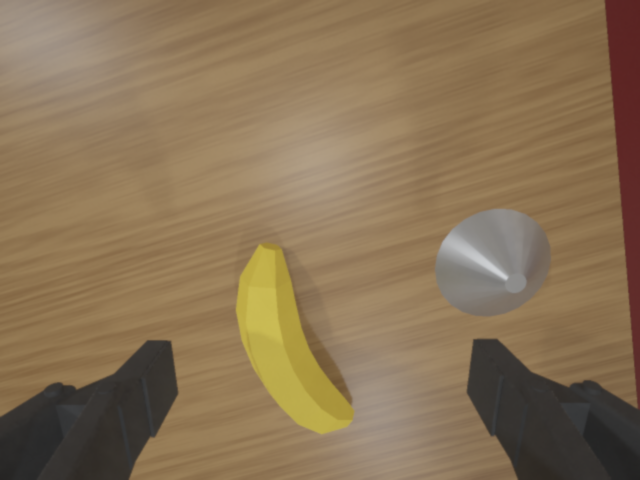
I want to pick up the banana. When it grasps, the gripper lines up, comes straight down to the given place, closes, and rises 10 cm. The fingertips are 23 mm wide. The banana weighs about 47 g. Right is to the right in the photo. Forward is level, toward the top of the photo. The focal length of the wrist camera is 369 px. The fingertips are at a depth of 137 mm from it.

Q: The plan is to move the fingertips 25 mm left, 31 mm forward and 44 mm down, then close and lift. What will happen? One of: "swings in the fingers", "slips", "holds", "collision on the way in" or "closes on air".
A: slips
